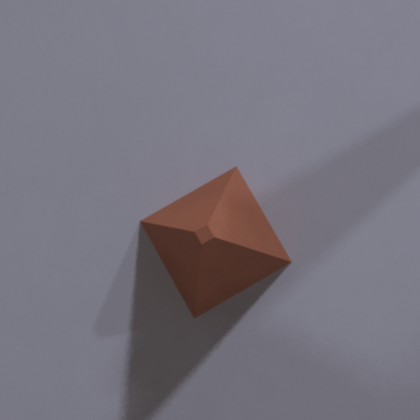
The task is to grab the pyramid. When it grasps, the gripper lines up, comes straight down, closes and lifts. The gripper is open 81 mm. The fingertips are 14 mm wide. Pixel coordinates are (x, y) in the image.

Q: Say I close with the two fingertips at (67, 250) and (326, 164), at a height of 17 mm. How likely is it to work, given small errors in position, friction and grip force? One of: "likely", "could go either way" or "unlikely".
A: could go either way
